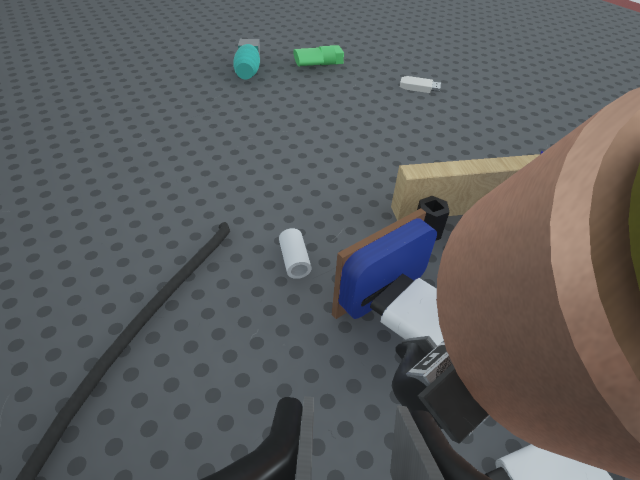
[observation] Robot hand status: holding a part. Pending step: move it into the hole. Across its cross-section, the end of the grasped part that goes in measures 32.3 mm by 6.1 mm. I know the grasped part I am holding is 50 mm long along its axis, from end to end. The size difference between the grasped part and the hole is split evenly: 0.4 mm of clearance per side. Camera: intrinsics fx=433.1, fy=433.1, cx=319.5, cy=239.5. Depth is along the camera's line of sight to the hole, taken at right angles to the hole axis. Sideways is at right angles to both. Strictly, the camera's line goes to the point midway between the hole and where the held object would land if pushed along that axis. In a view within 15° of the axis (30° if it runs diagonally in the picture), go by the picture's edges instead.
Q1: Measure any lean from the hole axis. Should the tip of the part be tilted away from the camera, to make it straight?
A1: Yes
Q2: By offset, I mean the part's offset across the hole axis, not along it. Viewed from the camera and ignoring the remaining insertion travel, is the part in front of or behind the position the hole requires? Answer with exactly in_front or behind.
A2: in_front
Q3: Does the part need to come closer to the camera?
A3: No.
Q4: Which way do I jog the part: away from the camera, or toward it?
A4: away
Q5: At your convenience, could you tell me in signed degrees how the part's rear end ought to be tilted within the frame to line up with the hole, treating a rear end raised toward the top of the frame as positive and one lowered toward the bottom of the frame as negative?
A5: -10°
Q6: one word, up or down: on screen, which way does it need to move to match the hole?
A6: down
